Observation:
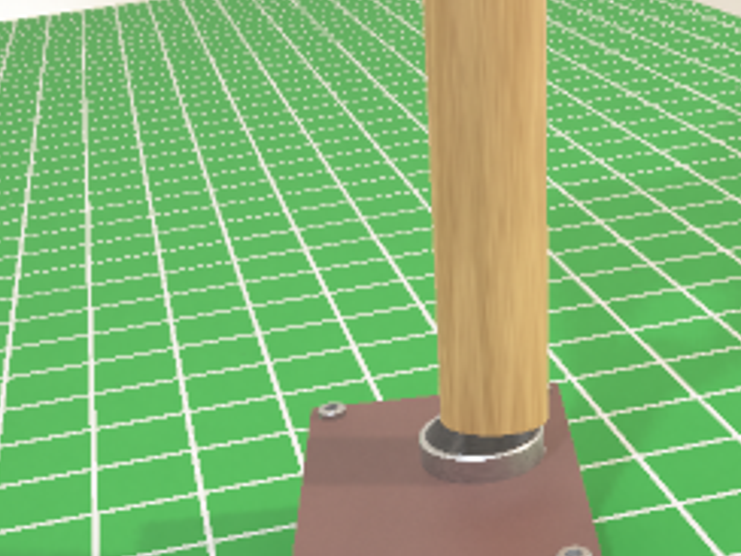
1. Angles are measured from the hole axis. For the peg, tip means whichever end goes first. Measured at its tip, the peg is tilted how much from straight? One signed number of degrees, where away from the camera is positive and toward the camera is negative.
-6°
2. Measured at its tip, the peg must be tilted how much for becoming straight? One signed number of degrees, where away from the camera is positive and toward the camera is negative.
+6°
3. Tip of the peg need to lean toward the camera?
No
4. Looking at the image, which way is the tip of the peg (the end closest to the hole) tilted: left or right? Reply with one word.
left
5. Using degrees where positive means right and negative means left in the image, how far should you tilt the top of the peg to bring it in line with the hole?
-4°
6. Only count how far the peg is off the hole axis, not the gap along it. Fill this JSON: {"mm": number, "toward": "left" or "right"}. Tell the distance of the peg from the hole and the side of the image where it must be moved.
{"mm": 3.3, "toward": "left"}
